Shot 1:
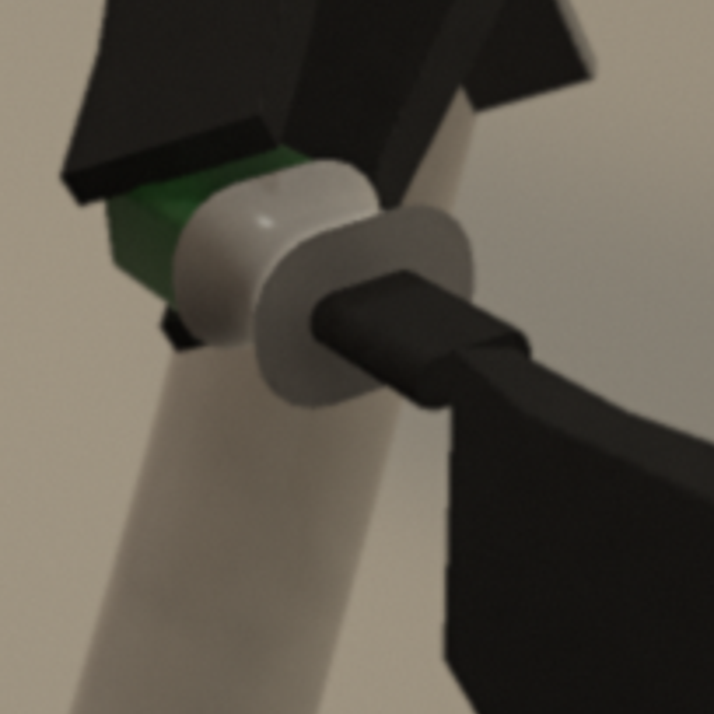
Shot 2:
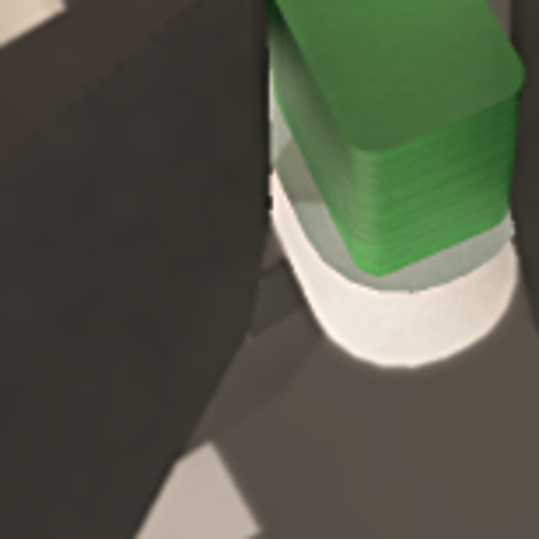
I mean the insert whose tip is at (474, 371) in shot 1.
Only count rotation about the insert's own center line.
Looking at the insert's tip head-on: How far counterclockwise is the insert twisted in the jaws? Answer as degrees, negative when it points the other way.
-24
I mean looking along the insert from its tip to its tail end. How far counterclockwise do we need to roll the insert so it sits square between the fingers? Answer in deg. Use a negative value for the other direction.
24
